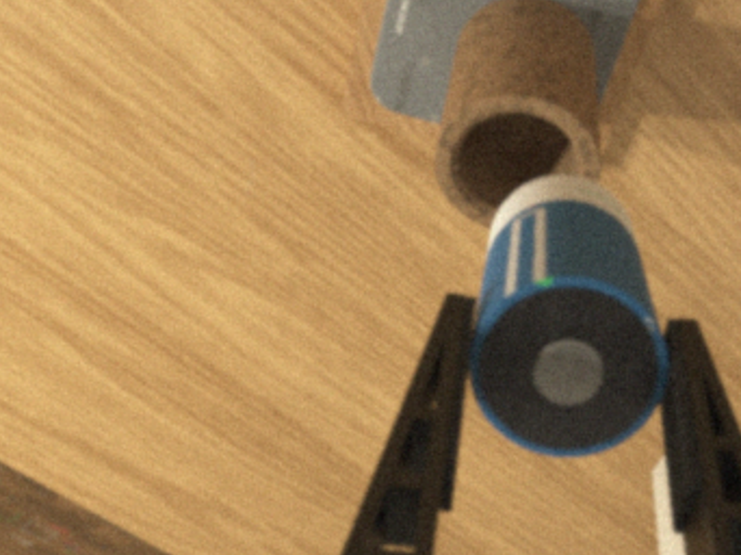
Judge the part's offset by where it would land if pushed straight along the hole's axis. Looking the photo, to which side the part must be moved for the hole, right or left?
Left
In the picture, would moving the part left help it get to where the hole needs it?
Yes
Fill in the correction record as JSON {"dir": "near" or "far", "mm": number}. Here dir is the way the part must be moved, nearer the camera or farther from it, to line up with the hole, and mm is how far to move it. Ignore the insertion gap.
{"dir": "far", "mm": 12.0}
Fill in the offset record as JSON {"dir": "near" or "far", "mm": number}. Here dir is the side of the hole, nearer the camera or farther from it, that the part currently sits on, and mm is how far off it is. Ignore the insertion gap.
{"dir": "near", "mm": 12.0}
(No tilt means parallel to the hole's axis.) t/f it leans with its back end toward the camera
true
